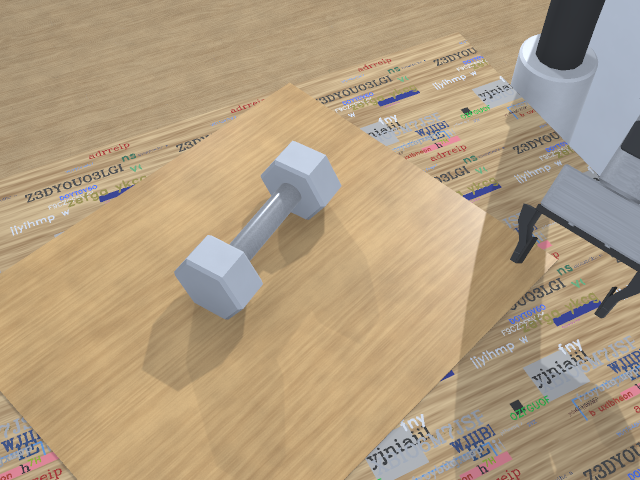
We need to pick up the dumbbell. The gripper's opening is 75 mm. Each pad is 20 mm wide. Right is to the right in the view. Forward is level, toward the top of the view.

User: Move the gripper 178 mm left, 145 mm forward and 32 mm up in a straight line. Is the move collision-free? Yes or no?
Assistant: Yes
